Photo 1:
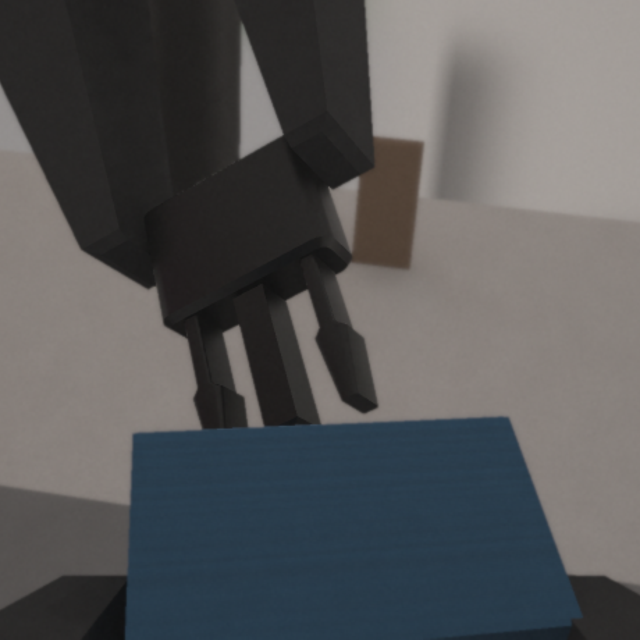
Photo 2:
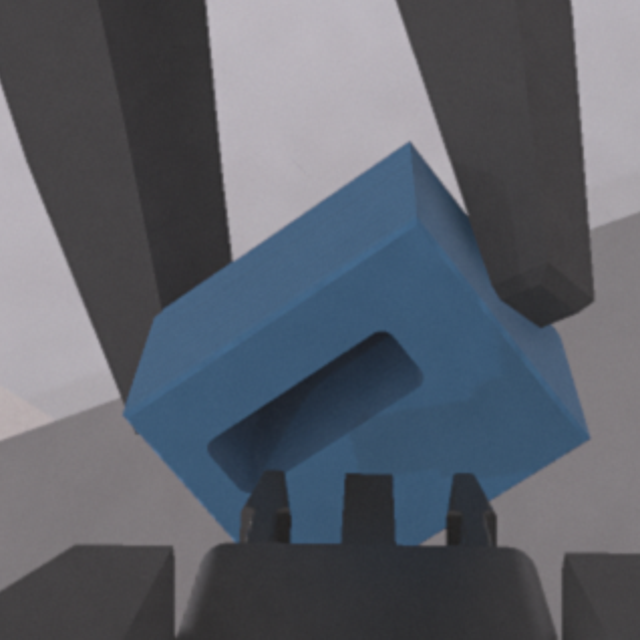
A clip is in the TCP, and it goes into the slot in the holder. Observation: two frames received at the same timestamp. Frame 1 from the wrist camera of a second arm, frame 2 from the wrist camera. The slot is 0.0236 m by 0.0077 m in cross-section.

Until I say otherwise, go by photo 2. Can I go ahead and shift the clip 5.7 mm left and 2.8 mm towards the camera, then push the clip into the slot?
Not yet. Swing the clip's back end 16° away from the camera, pivoting on its leading end. Twist it 37° counterclockwise, as seen from its back end. Then make that move, and push it straight in.
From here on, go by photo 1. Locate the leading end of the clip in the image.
[295, 434]
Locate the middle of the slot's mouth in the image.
[337, 486]
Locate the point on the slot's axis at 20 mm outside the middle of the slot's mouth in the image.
[313, 347]
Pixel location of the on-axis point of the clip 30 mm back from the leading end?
[243, 237]
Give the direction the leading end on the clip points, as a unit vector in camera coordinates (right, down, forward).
[0.27, 0.78, -0.56]
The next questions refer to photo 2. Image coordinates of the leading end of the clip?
[368, 507]
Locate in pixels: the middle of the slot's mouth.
[314, 413]
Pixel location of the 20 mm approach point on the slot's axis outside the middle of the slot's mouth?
[305, 540]
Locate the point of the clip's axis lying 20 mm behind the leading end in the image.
[367, 601]
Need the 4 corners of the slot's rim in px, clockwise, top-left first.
[201, 446], [384, 325], [429, 380], [246, 498]
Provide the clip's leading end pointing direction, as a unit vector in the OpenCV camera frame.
[0.02, 0.00, 1.00]
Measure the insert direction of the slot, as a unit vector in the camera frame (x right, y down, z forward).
[0.01, -0.27, 0.96]
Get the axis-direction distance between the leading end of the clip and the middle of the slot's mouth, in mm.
11.2 mm
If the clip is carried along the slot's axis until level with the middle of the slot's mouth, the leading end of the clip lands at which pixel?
[368, 439]
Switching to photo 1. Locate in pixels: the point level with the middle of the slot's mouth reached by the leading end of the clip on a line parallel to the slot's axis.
[306, 517]
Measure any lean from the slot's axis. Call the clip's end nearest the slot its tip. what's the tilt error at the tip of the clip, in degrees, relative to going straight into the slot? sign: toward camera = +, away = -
-14°
